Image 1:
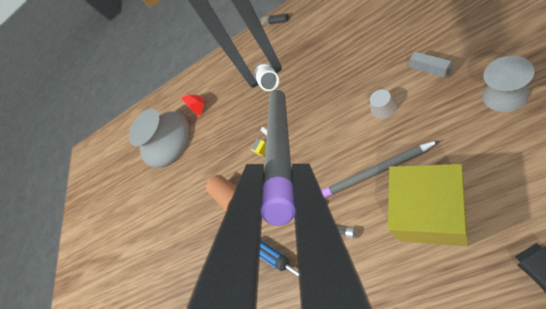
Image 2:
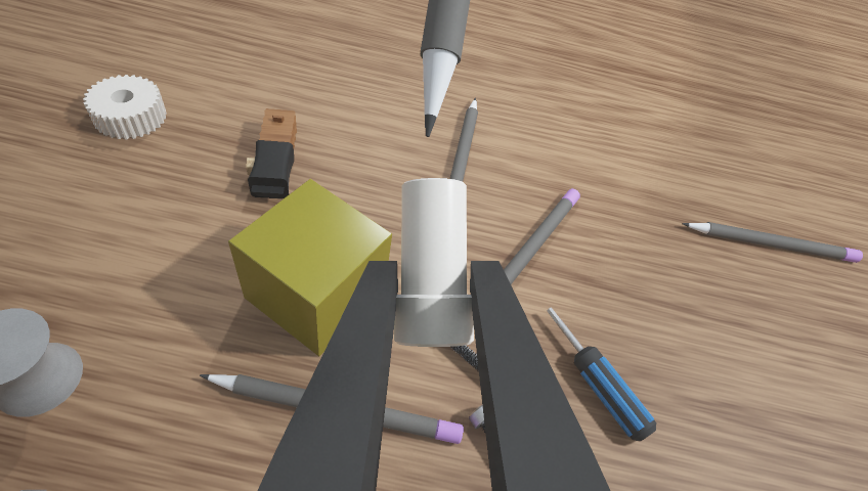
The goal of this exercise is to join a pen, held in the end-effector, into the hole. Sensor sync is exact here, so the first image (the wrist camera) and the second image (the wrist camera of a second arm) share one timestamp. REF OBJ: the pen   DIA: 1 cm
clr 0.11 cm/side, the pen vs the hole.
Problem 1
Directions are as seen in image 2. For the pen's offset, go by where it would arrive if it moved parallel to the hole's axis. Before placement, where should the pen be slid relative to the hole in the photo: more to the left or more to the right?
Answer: It should be slid more to the right.
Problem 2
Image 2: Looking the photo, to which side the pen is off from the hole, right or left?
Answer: Left
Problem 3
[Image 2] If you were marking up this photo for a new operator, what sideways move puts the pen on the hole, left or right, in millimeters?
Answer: Right, 1.5 mm
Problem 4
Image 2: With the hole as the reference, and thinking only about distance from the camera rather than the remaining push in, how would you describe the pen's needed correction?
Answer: Closer to the camera
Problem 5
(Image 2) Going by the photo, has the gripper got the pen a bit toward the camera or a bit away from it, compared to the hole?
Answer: A bit away from the camera, 5.3 mm.
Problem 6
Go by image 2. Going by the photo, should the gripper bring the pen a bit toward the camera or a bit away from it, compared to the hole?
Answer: A bit toward the camera, 5.3 mm.
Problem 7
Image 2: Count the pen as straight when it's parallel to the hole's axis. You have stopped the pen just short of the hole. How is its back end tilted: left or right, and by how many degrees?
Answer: Right, 9°
